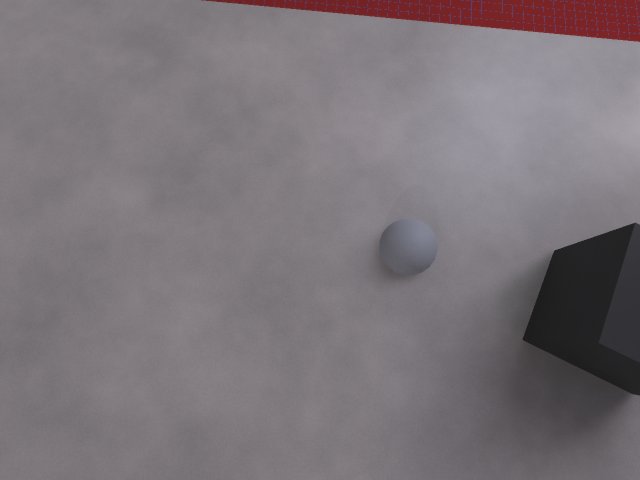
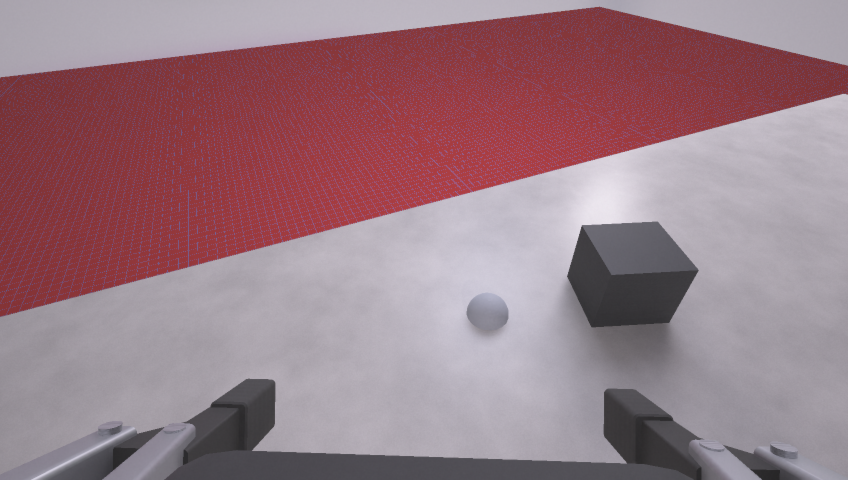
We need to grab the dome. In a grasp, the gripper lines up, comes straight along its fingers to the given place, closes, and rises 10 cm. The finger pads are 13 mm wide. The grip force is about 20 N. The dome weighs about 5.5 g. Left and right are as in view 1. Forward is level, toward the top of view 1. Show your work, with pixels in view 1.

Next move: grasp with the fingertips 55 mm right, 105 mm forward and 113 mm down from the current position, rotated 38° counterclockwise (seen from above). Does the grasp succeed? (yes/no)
Open fingertips: (211, 247) and (402, 230)
Their height above the table: 13 mm
Way in: a finger hits the dome at (416, 253).
Answer: no
